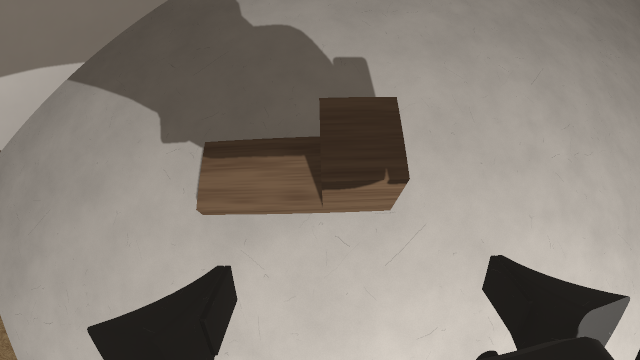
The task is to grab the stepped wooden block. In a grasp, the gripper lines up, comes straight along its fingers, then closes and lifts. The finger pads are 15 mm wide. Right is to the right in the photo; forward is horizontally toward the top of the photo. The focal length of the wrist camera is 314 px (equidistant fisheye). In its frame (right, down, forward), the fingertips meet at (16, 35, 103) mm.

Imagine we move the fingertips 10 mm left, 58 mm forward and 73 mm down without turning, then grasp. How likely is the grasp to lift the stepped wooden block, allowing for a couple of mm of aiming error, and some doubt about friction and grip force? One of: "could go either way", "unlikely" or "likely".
unlikely

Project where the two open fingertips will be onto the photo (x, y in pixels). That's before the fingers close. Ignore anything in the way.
(258, 196) and (405, 193)

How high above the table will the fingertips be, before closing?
51 mm

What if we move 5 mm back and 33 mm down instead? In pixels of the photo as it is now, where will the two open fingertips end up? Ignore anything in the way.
(255, 298) and (454, 291)

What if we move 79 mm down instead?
(272, 290) and (425, 285)

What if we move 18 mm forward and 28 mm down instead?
(254, 246) and (454, 240)

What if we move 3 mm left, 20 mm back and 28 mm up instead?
(194, 346) and (524, 329)

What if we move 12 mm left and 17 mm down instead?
(219, 283) and (442, 279)

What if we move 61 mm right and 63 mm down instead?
(380, 289) and (523, 273)

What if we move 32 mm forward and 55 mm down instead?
(267, 231) and (434, 226)

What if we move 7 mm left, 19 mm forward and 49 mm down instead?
(251, 252) and (427, 247)
